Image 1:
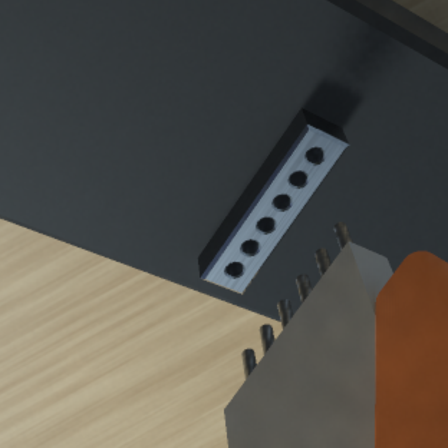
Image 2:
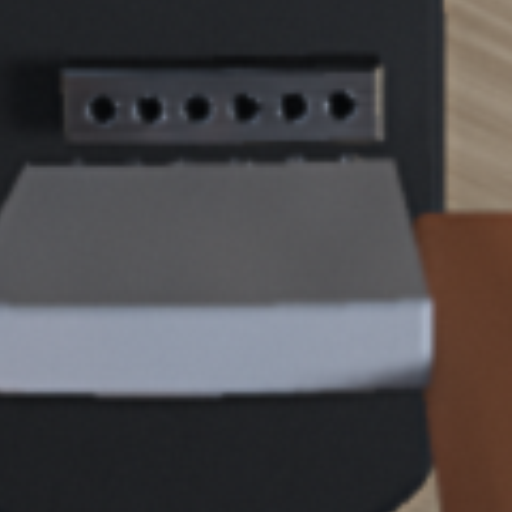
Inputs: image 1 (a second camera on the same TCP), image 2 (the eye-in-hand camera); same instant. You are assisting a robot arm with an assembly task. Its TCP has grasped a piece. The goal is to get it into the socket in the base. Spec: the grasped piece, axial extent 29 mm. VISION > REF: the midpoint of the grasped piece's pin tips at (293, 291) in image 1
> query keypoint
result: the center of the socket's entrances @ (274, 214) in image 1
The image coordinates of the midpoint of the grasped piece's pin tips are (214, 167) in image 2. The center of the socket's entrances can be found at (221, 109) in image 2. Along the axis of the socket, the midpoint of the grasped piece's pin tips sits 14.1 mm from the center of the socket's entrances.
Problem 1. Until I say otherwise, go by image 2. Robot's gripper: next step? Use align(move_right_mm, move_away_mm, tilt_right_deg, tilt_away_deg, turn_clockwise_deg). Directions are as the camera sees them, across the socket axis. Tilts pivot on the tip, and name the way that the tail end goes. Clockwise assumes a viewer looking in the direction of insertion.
align(0.0, 0.0, 0, 0, 0)
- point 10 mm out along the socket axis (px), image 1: (287, 267)
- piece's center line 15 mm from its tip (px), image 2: (203, 250)
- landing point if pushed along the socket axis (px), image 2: (222, 109)
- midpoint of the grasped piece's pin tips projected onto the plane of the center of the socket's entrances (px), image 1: (273, 214)
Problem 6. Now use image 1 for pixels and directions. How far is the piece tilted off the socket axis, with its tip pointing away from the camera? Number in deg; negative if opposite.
0
